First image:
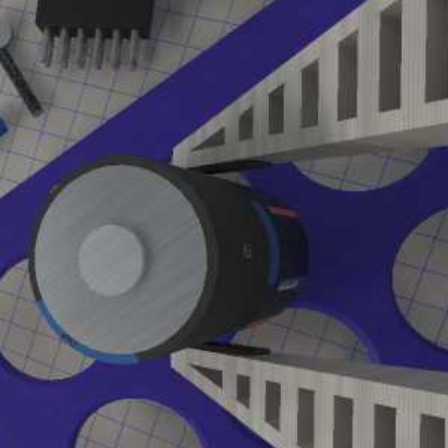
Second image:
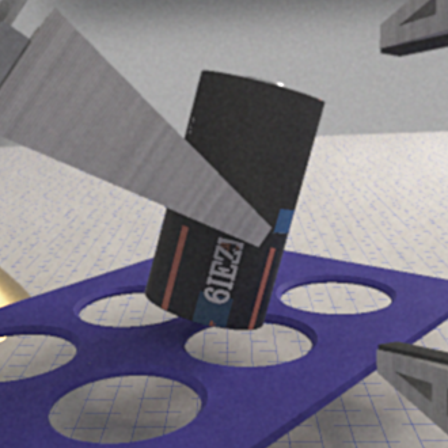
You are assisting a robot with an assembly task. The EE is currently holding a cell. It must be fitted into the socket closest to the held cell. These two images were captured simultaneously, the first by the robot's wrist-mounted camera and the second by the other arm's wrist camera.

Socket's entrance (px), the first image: (190, 225)
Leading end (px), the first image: (232, 256)
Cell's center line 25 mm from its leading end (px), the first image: (194, 257)
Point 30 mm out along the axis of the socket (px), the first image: (184, 218)
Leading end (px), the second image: (203, 308)
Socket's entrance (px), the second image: (247, 337)
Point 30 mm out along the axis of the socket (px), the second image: (244, 226)
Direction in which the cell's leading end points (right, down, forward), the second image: [-0.25, 0.96, 0.12]
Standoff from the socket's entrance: 6.6 mm
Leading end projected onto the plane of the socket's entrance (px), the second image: (204, 331)
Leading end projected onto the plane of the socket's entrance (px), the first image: (232, 256)

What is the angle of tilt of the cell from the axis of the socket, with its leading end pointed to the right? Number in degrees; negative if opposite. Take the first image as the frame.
+17.6

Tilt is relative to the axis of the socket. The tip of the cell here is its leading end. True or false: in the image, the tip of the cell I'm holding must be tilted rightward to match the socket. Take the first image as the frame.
False

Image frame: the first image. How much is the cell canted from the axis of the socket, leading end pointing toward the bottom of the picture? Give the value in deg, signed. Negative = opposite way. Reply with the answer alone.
-0.6

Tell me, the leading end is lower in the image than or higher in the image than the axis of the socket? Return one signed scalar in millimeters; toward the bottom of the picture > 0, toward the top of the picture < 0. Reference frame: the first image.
+7.8

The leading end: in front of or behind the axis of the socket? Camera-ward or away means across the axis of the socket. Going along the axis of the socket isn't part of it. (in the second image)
Behind

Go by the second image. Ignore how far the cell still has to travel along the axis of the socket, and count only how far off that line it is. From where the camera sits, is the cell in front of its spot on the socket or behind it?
behind
